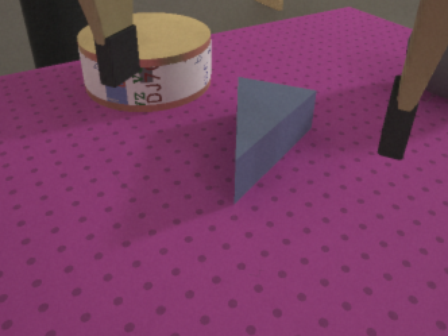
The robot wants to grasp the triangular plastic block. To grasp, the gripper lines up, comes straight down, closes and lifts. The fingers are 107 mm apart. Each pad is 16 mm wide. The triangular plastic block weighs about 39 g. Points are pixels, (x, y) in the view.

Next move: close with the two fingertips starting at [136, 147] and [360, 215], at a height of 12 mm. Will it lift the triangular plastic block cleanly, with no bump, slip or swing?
Yes
